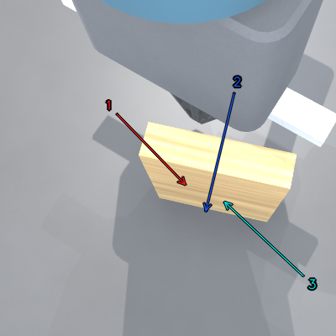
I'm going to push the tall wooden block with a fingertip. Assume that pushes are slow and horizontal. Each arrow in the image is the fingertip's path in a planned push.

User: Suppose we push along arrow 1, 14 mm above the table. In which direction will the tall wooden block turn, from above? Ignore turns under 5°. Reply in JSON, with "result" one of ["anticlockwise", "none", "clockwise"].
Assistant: {"result": "anticlockwise"}
